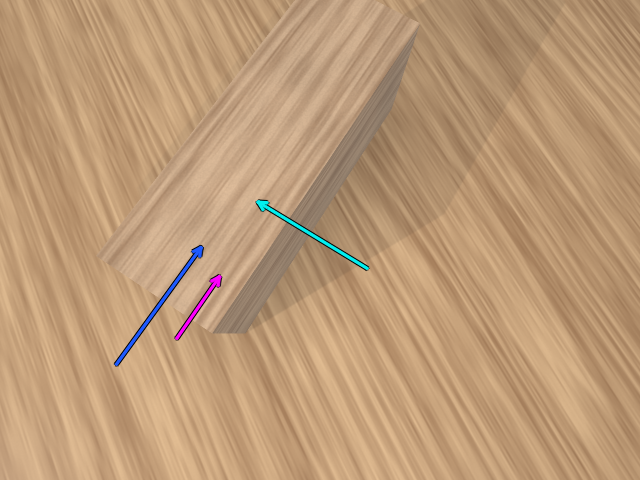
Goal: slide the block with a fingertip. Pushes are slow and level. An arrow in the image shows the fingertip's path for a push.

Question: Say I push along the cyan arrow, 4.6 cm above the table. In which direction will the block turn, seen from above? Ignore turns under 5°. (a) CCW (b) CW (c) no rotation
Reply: b
